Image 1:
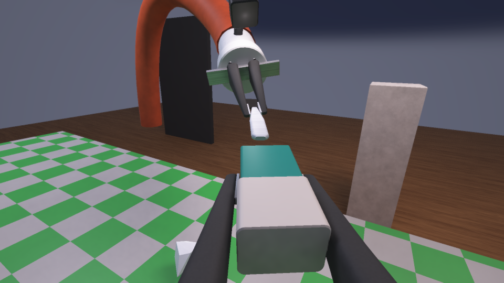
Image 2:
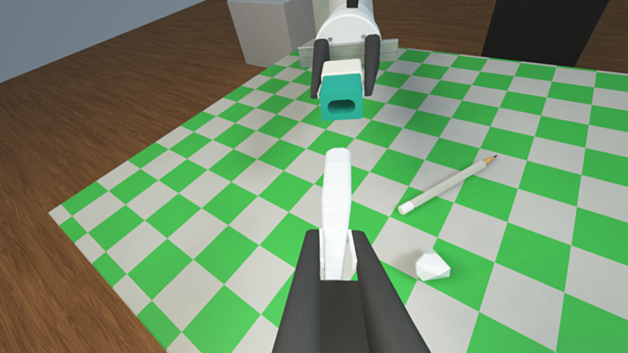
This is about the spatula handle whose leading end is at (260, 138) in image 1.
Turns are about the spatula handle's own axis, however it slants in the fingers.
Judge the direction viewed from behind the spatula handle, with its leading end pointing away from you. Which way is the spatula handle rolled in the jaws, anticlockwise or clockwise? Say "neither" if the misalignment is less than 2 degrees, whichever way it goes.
anticlockwise
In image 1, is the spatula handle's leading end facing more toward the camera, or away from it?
toward
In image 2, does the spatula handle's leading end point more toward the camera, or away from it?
away
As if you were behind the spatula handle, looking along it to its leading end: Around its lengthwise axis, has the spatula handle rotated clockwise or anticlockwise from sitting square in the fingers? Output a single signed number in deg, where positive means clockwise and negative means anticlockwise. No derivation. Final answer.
-9
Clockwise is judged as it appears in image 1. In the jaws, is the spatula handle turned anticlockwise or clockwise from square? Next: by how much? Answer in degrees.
clockwise, 9 degrees
